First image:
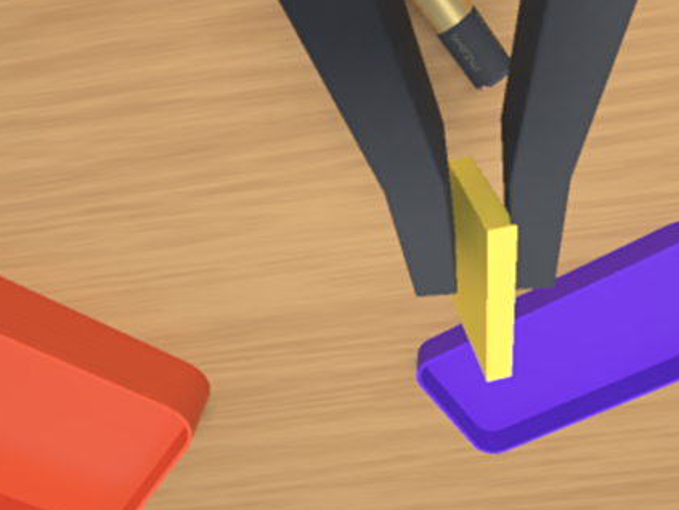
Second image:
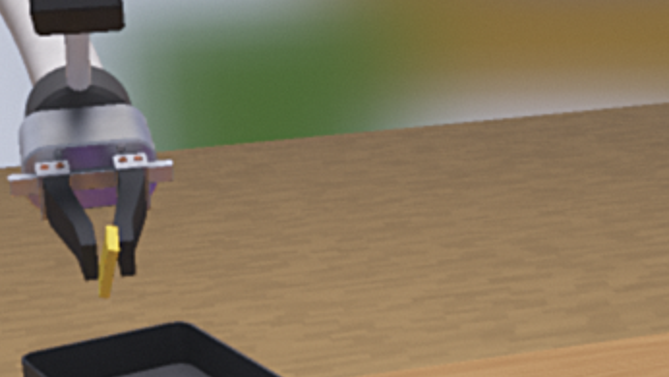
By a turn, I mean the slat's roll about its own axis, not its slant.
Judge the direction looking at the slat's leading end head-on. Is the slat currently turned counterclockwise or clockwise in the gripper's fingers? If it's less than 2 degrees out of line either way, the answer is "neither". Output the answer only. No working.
Clockwise
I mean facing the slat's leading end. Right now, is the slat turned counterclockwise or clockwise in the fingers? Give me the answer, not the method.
Clockwise
